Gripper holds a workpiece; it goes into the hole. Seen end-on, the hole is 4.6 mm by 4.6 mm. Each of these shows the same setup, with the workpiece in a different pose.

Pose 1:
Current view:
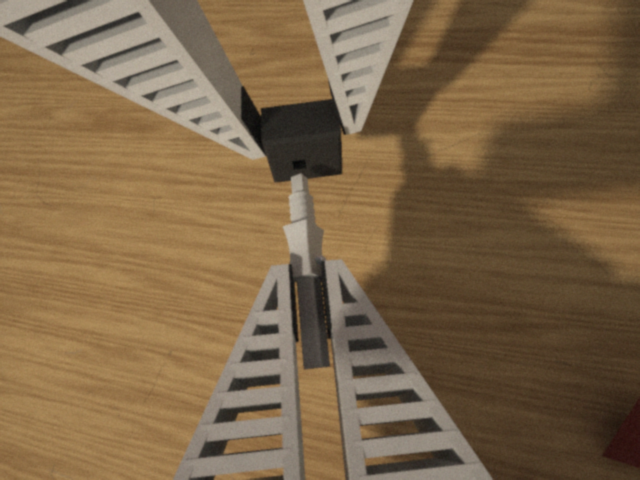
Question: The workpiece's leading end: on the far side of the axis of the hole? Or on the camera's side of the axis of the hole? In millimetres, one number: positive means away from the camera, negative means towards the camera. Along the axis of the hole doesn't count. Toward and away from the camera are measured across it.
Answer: -1.2

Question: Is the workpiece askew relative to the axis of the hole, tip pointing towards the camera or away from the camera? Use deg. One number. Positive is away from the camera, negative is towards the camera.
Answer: -8

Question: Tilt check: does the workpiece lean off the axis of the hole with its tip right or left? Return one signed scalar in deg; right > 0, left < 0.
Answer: 0

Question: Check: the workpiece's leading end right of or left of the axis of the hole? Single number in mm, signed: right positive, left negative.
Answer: -0.4
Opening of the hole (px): [299, 164]
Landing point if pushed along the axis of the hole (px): [297, 162]

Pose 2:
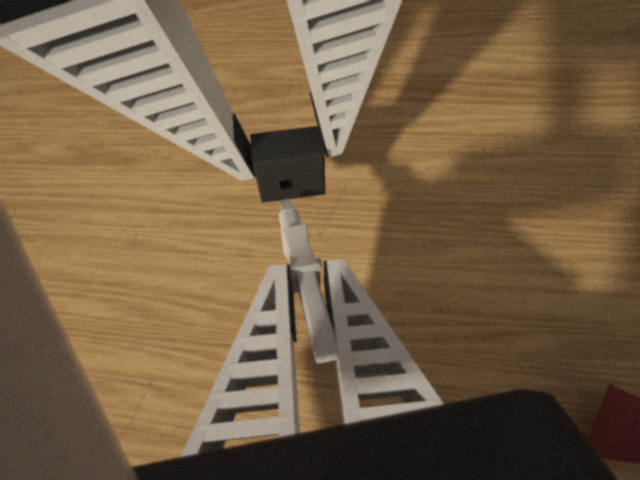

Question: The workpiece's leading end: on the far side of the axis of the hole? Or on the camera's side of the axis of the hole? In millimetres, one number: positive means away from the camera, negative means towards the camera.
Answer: 1.2

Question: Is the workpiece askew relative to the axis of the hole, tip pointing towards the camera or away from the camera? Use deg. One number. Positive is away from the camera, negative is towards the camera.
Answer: 9

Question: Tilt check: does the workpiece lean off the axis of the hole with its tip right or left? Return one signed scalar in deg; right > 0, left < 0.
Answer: -5

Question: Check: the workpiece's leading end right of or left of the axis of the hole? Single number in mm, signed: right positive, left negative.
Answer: -1.2
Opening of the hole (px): [286, 184]
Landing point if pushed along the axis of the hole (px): [283, 187]

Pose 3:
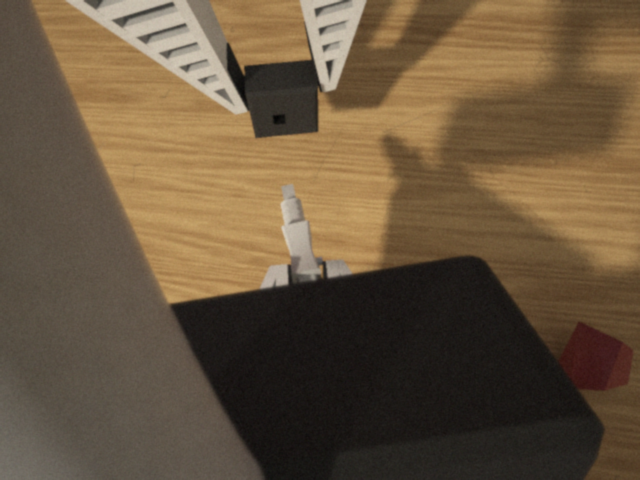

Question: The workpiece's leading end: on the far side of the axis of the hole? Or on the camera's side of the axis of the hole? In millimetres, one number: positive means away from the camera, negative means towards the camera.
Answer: 3.6

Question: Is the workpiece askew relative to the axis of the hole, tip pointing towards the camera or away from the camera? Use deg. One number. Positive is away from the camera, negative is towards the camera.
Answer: 1

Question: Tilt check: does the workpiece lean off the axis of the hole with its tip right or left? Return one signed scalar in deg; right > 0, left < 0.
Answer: -5

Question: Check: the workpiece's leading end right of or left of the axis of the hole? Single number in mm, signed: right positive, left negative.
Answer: 0.4
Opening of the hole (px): [279, 119]
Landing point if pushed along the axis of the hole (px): [281, 126]
